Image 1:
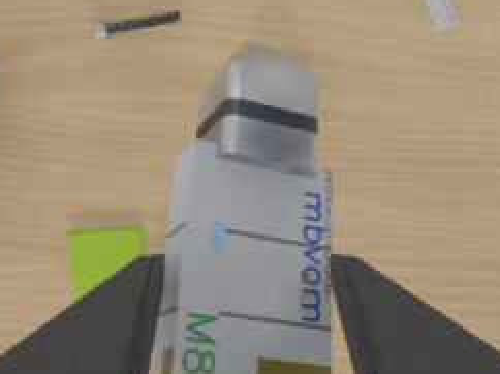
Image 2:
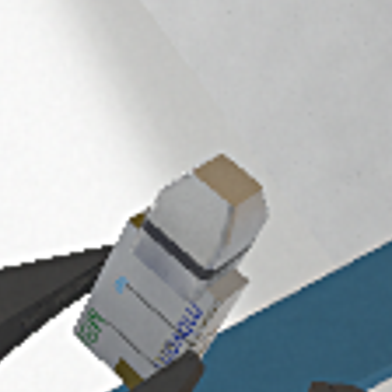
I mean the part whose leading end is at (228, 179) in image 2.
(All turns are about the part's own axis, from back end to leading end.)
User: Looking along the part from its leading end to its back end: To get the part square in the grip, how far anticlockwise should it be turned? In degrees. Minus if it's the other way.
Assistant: -22
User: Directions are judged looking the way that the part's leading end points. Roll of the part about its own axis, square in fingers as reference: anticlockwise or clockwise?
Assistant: Clockwise
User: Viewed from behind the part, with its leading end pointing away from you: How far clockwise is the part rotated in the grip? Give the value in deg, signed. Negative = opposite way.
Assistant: +22
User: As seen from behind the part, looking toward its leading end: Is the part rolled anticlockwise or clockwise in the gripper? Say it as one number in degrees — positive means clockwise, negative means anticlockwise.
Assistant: +22
